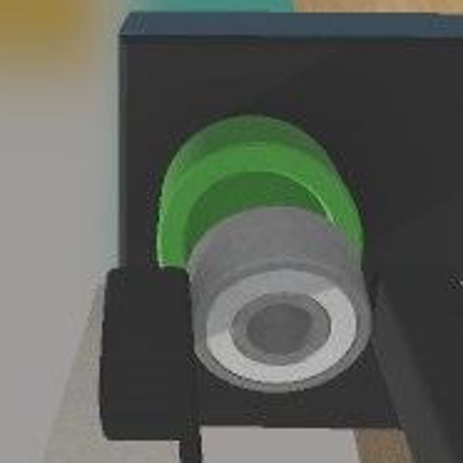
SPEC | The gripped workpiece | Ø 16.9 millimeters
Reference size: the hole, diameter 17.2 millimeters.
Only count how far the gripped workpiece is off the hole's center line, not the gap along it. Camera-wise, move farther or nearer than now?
Farther

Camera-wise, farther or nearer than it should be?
Nearer

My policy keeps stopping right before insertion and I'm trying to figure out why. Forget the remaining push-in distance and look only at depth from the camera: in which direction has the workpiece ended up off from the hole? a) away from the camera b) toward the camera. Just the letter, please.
b

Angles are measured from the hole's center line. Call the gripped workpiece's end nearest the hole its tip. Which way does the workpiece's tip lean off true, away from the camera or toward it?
Toward
